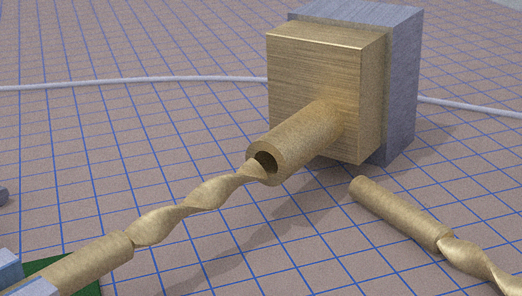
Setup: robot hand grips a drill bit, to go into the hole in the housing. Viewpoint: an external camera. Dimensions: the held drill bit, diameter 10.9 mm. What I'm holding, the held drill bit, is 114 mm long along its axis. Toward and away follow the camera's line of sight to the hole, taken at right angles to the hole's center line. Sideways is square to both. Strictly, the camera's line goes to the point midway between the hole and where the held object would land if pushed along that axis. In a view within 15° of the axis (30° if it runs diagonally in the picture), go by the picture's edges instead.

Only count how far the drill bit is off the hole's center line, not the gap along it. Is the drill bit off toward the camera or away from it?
away
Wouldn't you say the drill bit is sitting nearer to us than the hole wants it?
No
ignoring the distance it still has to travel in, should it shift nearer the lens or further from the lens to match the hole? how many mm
nearer the lens, 2 mm
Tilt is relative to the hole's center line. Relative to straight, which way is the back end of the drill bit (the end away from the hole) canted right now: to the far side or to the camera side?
Far side
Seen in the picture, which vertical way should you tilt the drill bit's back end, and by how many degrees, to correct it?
Down, 6°
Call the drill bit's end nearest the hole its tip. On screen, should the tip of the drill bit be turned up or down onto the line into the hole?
up
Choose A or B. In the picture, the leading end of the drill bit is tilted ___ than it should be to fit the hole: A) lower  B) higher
A
